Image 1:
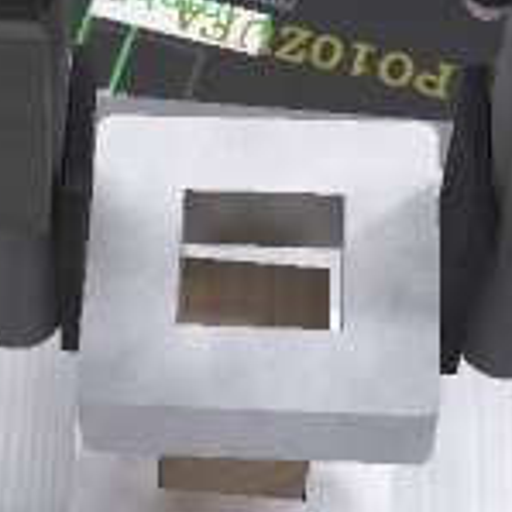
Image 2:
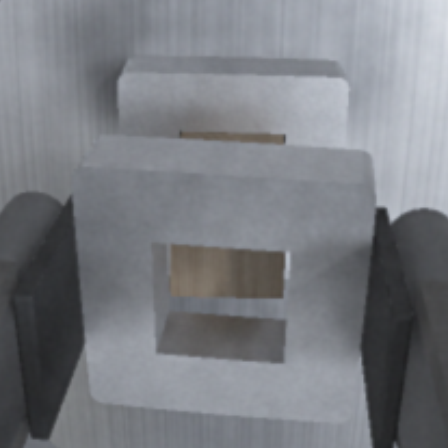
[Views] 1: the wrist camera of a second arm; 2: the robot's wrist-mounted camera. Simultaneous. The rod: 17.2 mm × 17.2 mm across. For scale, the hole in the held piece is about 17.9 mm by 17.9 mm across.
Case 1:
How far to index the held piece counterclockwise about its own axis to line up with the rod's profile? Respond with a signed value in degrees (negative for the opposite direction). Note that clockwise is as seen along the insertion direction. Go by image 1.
0.0
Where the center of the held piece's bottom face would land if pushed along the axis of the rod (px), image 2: [229, 252]
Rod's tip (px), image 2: [227, 248]
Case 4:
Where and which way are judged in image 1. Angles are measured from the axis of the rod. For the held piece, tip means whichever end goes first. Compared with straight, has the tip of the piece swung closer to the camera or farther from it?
farther
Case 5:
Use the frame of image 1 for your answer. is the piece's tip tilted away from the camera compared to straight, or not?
yes
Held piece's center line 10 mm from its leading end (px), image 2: [220, 302]
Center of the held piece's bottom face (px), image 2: [229, 263]
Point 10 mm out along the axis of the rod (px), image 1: [263, 273]
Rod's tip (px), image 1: [254, 323]
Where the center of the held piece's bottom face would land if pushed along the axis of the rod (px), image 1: [256, 328]
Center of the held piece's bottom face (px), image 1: [259, 312]
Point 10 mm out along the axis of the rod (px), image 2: [226, 283]
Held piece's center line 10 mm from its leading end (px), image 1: [261, 262]
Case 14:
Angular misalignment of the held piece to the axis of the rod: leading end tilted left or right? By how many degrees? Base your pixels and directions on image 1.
Right, 4.9°
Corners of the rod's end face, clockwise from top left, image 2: [168, 193], [288, 196], [283, 299], [170, 296]
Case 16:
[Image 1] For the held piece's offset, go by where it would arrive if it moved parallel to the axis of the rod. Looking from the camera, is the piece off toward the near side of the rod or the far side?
Near side
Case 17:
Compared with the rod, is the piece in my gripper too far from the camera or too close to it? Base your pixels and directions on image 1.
It's too close to the camera.
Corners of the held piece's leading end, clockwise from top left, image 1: [102, 170], [430, 179], [433, 467], [79, 452]
